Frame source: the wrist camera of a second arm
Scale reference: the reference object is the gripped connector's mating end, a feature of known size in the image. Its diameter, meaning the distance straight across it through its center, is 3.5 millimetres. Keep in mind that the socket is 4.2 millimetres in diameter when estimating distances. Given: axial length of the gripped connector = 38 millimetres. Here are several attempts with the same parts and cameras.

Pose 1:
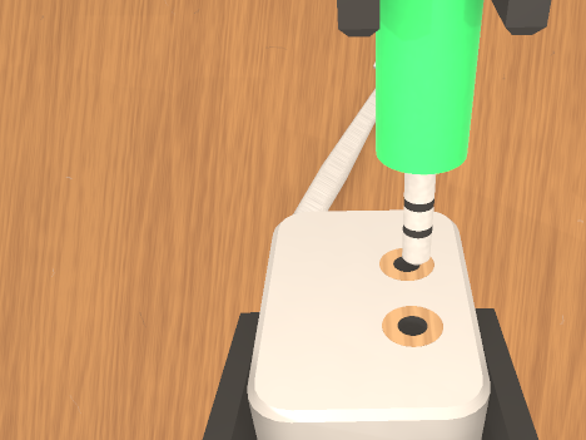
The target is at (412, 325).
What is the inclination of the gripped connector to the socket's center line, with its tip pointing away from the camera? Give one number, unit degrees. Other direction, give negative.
0
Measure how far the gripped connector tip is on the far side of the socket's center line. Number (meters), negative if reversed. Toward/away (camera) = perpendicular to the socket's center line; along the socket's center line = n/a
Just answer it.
0.000
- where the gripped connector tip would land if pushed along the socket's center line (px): (412, 325)
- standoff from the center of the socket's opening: 0.011 m

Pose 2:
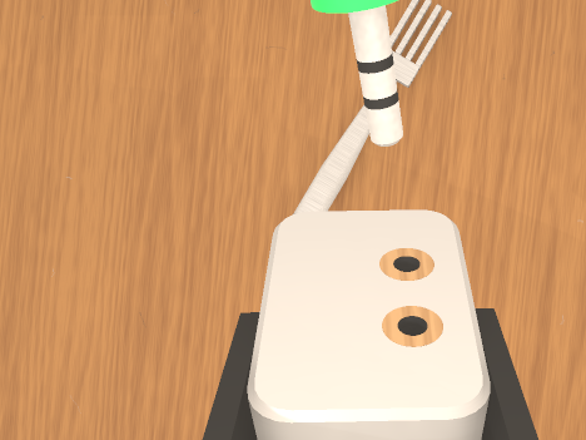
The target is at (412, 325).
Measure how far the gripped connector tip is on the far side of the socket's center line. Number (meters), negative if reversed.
0.000
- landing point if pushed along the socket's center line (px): (386, 326)
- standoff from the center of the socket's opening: 0.026 m

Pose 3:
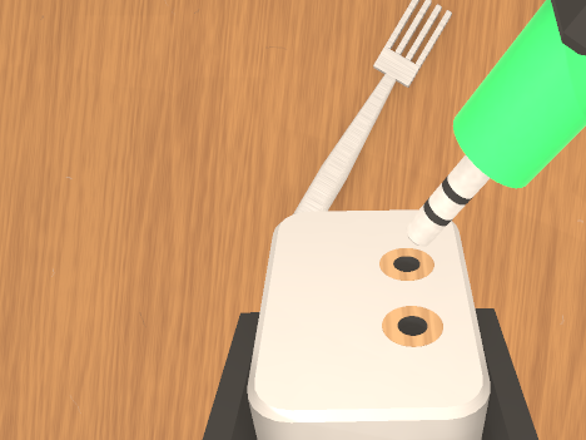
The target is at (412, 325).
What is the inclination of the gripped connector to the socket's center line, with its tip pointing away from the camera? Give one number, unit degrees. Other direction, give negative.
+9
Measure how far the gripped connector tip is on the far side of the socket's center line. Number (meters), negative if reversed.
-0.002
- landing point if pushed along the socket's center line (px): (410, 336)
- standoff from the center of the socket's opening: 0.016 m

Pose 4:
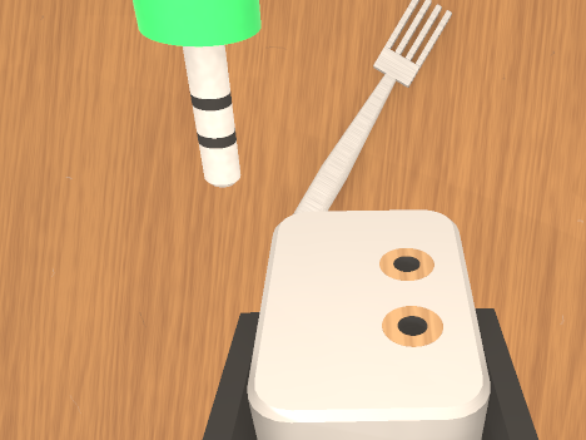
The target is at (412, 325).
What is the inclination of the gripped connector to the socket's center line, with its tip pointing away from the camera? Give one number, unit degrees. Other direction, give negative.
0
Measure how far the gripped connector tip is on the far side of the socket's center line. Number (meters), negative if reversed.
-0.006
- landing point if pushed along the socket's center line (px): (259, 364)
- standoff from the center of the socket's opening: 0.026 m
